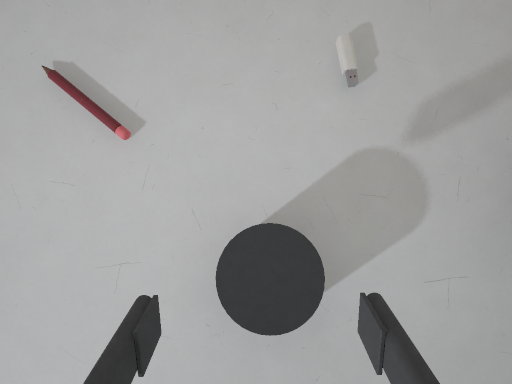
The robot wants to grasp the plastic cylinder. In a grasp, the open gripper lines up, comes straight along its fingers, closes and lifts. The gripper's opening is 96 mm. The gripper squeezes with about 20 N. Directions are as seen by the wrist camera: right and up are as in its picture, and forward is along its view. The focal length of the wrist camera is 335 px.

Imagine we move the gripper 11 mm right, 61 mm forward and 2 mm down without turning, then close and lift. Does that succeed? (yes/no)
yes

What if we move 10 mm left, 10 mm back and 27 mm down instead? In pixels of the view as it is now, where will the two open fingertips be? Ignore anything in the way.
[131, 382] and [343, 380]

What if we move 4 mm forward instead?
[162, 311] and [355, 309]

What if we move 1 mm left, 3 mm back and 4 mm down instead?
[157, 323] and [359, 321]

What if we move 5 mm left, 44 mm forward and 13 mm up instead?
[171, 267] and [328, 265]

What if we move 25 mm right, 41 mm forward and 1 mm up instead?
[220, 288] and [378, 286]

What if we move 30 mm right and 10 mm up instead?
[221, 294] and [420, 292]

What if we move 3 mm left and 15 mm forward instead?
[163, 303] and [344, 301]

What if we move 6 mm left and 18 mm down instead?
[148, 350] and [346, 348]
